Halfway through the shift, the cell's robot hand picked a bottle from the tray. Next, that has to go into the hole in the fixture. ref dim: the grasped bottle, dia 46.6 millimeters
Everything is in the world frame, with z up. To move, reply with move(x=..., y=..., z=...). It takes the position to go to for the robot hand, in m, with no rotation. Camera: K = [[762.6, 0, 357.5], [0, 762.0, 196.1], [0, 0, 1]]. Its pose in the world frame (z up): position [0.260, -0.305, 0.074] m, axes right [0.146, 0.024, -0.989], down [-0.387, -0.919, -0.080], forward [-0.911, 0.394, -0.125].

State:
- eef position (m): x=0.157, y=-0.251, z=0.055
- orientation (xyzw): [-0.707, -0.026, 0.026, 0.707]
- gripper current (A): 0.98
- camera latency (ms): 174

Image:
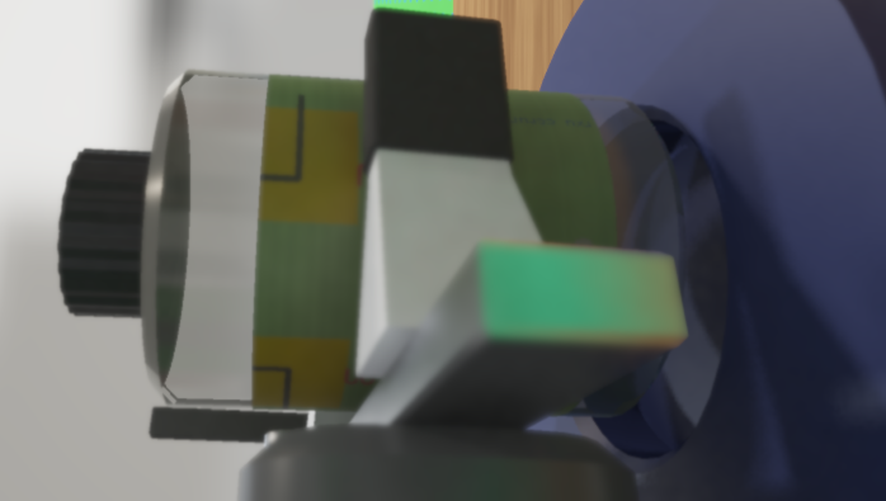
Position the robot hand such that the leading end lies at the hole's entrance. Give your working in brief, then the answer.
Now at x=0.157, y=-0.251, z=0.055
Move by x=-0.004, y=-0.003, z=-0.003
x: 0.157 - 0.004 = 0.153
y: -0.251 - 0.003 = -0.254
z: 0.055 - 0.003 = 0.052
So: move(x=0.153, y=-0.254, z=0.052)
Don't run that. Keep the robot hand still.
move(x=0.157, y=-0.251, z=0.055)
